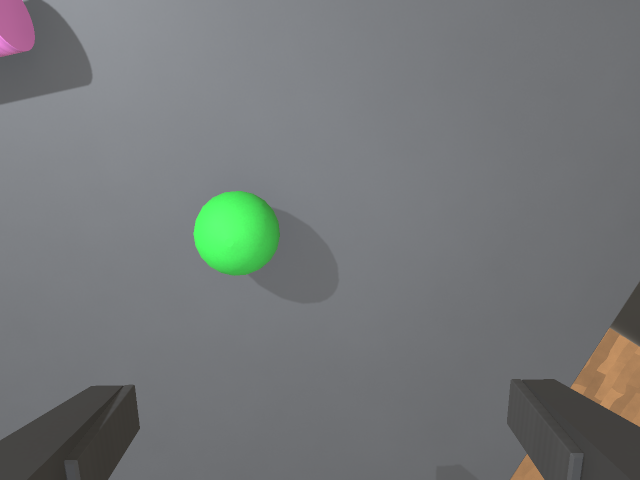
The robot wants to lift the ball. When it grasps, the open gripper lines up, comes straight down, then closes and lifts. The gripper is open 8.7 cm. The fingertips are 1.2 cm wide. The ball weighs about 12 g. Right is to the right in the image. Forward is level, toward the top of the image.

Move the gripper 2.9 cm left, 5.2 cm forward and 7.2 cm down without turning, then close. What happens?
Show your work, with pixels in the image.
Open fingertips: (125, 166) and (360, 162)
Their height above the table: 2.2 cm
Way in: clear.
Between the pads: nothing. They close 0.6 cm to the side of it.
Answer: The fingers miss it, and close on air.

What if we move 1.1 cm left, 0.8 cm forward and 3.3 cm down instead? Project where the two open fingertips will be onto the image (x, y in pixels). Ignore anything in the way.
(142, 319) and (427, 314)

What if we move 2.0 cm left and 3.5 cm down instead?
(120, 339) and (397, 335)

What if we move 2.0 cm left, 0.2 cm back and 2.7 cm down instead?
(109, 360) and (402, 356)

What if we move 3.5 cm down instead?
(183, 340) and (460, 336)

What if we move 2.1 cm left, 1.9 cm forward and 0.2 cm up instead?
(30, 334) and (423, 329)

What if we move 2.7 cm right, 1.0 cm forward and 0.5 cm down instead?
(254, 358) and (614, 353)

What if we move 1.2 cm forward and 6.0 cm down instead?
(202, 279) and (440, 276)
